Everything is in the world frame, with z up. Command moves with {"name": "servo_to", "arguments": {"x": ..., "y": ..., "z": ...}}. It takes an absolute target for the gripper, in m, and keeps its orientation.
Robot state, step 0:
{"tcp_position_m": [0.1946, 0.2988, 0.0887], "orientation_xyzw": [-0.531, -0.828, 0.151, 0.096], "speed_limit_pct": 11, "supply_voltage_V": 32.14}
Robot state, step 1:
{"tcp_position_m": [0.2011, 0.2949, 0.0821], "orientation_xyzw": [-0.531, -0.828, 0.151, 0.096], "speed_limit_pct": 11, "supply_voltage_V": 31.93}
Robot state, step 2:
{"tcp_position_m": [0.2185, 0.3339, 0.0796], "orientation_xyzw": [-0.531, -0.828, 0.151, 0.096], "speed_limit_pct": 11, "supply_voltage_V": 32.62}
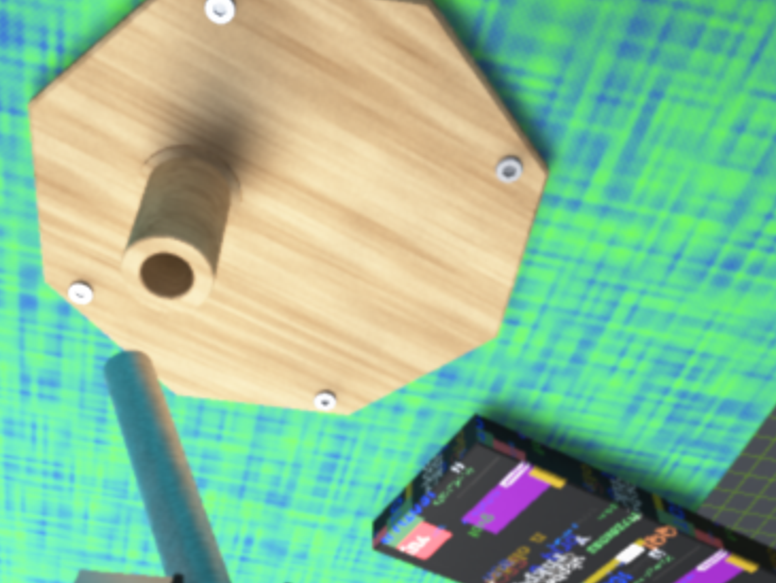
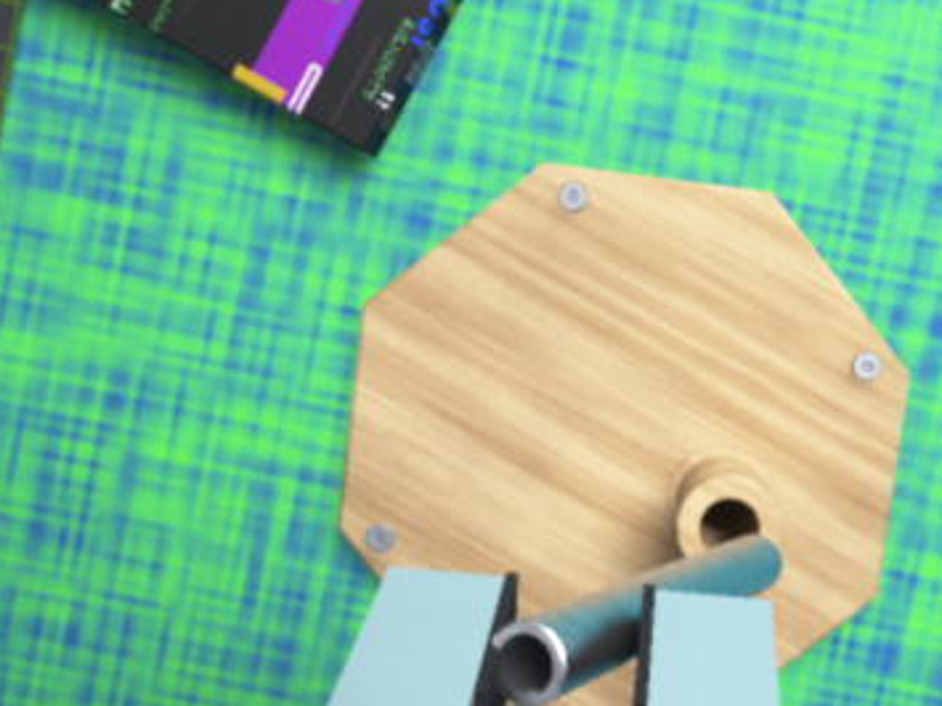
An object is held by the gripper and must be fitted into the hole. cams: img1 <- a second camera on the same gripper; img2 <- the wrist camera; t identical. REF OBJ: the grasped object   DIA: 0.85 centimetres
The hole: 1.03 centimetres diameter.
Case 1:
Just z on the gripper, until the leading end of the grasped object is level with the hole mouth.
{"name": "servo_to", "arguments": {"x": 0.2185, "y": 0.3339, "z": 0.0530}}

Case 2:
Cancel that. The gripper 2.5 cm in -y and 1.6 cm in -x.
{"name": "servo_to", "arguments": {"x": 0.2025, "y": 0.3089, "z": 0.0796}}
